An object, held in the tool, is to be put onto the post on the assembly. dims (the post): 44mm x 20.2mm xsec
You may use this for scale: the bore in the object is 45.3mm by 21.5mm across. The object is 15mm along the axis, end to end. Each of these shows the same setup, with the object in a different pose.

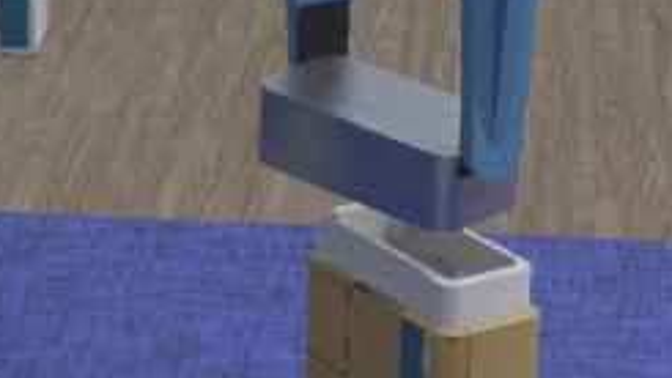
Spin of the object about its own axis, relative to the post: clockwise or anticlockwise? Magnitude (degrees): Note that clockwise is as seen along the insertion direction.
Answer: 14 degrees anticlockwise
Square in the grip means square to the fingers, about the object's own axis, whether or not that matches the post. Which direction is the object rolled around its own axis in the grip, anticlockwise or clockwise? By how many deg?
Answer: 14 degrees anticlockwise
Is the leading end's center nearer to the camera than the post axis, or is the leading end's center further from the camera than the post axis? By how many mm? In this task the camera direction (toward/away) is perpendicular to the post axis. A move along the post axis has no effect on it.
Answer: 1.6 mm nearer
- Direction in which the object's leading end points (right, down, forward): [-0.10, 0.90, 0.43]
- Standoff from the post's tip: 12.2 mm

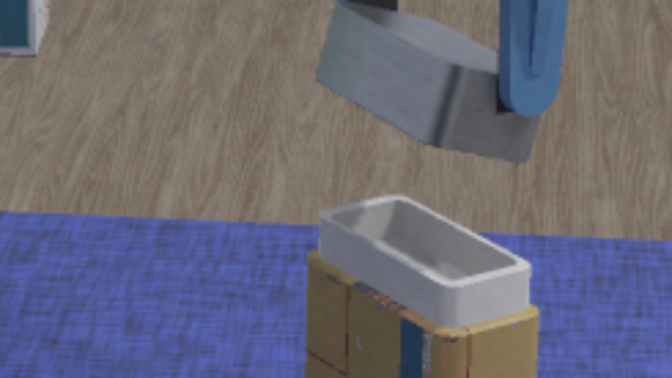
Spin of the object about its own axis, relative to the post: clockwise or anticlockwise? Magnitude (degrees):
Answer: 8 degrees clockwise
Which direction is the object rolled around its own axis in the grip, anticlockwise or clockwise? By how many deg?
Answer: 5 degrees clockwise
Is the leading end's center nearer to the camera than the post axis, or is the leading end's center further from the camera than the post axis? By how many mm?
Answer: 2.7 mm further
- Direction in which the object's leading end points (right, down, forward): [-0.29, 0.94, 0.19]
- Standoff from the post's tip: 22.9 mm

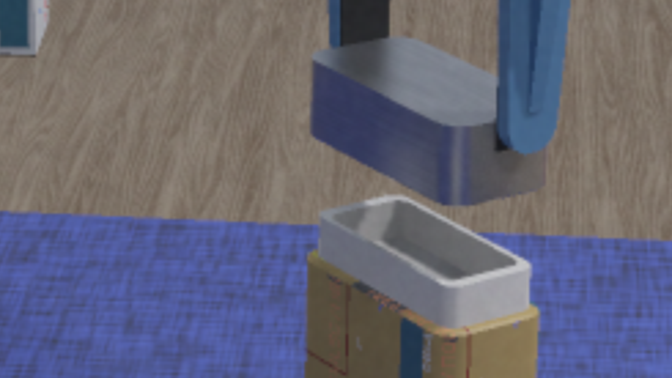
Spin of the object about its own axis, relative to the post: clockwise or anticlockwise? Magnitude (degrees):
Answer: 0 degrees
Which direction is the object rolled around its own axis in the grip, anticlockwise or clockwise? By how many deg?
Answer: 0 degrees
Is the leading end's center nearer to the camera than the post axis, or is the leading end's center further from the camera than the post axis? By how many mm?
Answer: 0.0 mm
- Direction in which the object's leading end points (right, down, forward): [-0.06, 0.92, 0.39]
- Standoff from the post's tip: 16.3 mm

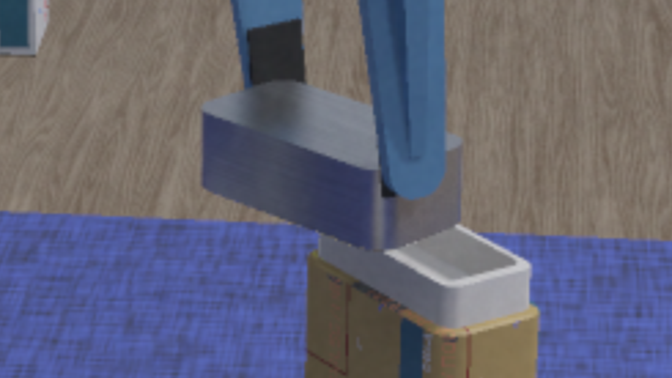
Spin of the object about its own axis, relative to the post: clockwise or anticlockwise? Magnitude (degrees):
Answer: 11 degrees anticlockwise
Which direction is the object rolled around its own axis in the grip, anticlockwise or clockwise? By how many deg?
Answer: 19 degrees anticlockwise
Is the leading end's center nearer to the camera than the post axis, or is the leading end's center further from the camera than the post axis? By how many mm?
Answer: 12.1 mm nearer
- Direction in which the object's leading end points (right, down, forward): [-0.05, 0.92, 0.39]
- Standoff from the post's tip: 11.5 mm

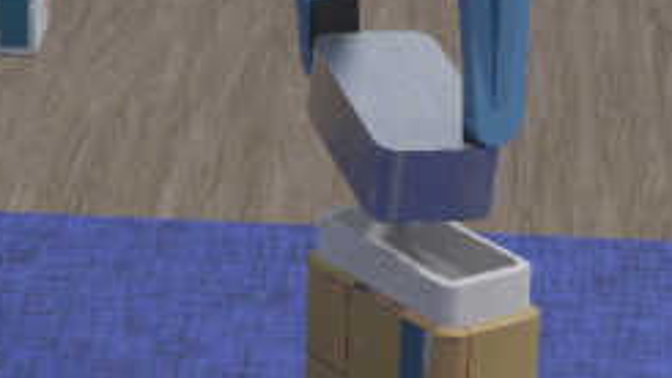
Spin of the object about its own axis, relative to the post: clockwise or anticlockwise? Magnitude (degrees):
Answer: 18 degrees clockwise
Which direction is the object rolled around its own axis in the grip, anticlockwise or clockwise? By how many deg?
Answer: 18 degrees clockwise
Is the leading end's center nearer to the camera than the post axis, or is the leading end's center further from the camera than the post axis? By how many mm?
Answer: 6.8 mm further
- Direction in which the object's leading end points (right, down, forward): [-0.15, 0.86, 0.49]
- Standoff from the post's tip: 12.9 mm

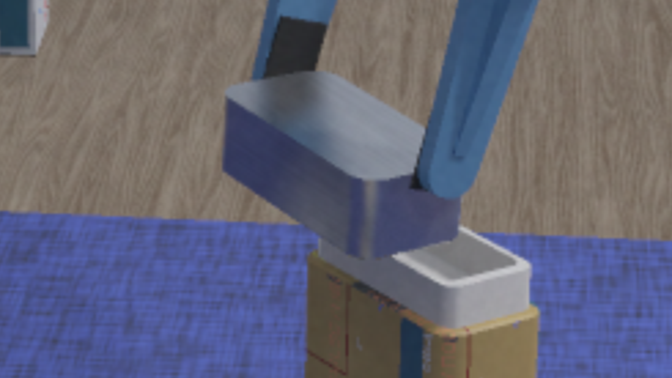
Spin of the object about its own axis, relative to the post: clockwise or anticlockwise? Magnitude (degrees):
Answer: 0 degrees
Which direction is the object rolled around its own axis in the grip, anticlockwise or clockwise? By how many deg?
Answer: 0 degrees
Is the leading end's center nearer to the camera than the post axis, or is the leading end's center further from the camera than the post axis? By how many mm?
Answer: 11.6 mm nearer
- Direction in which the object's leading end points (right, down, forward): [-0.10, 0.90, 0.43]
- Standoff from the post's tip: 11.8 mm
